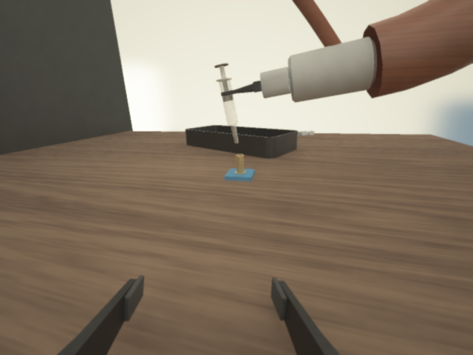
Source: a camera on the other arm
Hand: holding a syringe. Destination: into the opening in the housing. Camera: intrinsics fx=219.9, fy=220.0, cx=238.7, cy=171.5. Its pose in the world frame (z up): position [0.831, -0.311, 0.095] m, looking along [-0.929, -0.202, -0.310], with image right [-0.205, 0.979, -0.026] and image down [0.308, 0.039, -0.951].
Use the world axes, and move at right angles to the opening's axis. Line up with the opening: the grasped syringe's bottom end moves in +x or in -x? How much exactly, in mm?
Hard to tell from this view: somewhere between 2.0 mm -x and 15.0 mm +x. A closer look or another angle would help.
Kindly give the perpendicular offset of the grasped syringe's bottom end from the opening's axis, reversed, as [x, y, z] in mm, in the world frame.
[1.5, 4.1, 0.0]
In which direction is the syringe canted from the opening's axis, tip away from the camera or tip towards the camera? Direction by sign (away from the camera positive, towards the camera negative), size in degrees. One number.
+1.5
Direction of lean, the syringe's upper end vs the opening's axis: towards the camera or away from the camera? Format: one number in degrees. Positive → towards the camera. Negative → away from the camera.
+1.5
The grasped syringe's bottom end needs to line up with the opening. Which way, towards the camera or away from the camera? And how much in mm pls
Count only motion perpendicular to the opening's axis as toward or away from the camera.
Unclear from this view: somewhere between 16.0 mm towards and 7.0 mm away. I'd look again from closer, or from another side.
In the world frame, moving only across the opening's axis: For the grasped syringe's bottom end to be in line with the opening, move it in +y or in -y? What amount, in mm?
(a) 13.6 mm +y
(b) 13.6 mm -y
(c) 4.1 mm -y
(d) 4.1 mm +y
d
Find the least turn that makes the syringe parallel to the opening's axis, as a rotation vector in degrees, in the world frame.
[-9, -3, 0]
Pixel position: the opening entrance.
(239, 155)
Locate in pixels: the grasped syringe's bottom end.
(236, 142)
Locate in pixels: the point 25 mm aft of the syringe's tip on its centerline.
(232, 123)
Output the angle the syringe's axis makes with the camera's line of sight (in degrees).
78.3
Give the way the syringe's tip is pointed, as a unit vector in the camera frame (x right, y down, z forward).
[0.19, 0.93, 0.33]
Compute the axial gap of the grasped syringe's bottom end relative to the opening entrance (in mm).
15.4
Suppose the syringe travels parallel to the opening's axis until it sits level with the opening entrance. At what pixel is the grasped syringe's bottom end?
(236, 154)
